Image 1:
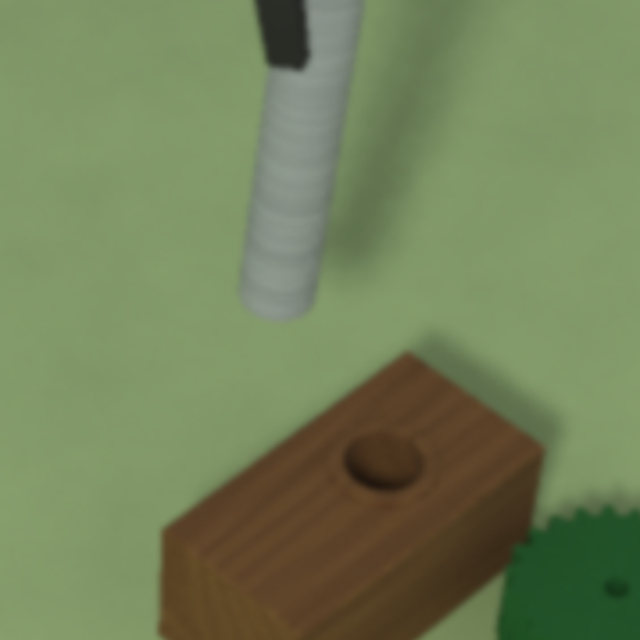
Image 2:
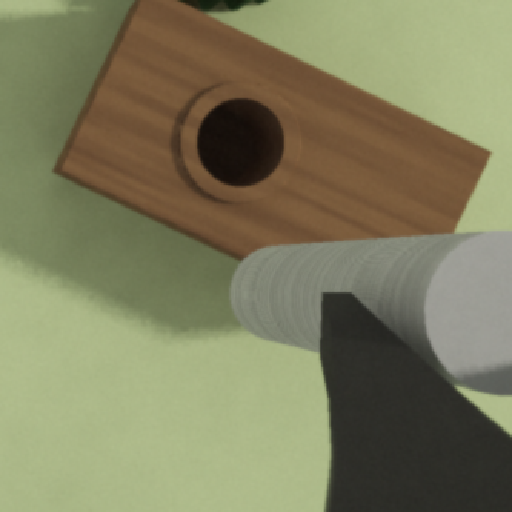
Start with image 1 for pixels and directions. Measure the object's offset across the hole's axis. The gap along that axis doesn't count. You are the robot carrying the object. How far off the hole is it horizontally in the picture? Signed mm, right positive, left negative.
-26.4 mm
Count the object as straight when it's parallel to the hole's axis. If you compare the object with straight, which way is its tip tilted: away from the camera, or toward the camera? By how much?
Away from the camera, 2 degrees
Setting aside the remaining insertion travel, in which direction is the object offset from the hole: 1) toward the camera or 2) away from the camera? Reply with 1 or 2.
2
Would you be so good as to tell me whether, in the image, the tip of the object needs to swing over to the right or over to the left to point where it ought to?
It needs to swing 3° over to the right.
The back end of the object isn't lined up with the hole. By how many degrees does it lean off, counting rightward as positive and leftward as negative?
+3°
